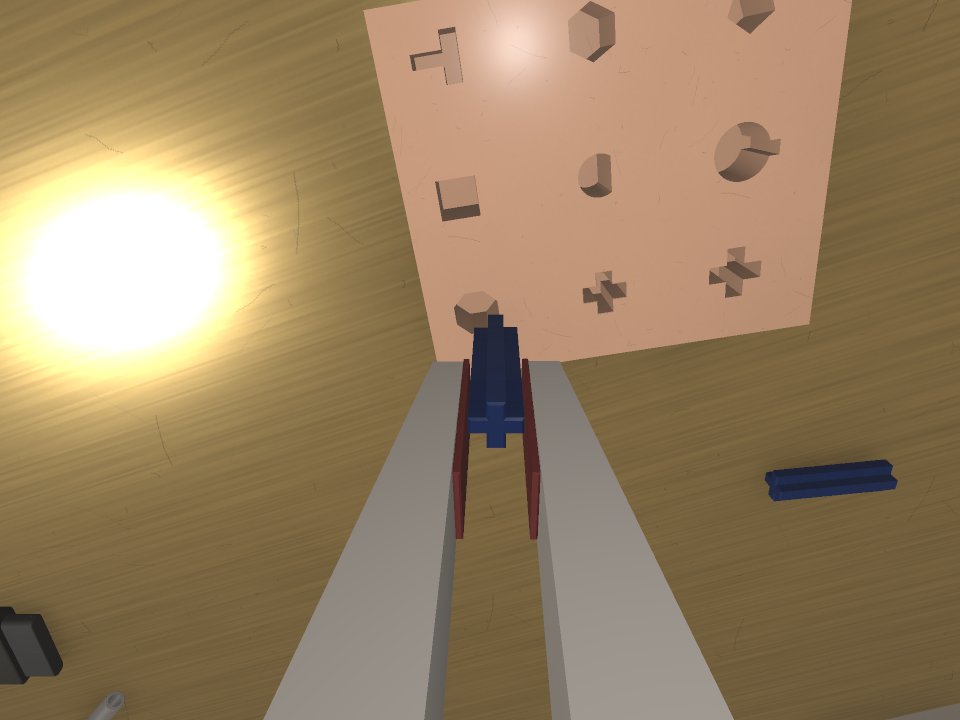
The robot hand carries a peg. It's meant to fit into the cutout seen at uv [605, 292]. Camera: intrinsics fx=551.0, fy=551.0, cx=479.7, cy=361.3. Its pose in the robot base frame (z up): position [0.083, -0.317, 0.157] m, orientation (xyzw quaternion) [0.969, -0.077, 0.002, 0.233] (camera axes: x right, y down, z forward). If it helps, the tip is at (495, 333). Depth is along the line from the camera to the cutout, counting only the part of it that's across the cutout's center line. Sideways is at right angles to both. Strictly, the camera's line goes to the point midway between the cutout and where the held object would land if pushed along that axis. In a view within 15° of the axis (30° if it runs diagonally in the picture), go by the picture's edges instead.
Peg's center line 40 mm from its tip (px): (496, 423)
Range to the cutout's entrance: 14.7 cm
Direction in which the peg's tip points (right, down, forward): [0.02, -0.49, 0.87]
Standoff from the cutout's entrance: 4.0 mm
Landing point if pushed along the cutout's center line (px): (494, 327)

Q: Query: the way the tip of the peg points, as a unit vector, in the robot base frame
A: [0.07, 0.03, -1.00]

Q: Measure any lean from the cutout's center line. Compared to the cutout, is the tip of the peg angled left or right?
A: Right.

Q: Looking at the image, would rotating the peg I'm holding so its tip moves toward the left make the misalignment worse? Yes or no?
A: No

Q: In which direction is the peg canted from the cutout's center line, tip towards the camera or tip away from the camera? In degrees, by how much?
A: Towards, 1°

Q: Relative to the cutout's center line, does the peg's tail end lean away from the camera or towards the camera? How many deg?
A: Away, 1°

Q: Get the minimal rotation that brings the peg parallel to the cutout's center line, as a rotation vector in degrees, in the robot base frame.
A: [-2, 4, 0]

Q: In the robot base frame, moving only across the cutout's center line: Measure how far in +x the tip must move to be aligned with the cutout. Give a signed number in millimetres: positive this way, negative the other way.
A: +29.6

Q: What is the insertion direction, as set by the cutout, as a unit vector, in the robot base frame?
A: [0.00, 0.00, -1.00]

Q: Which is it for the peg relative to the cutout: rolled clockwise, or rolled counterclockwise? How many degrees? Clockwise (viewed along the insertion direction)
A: Clockwise, 8°

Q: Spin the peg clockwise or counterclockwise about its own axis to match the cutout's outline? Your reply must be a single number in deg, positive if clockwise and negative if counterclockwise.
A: -8
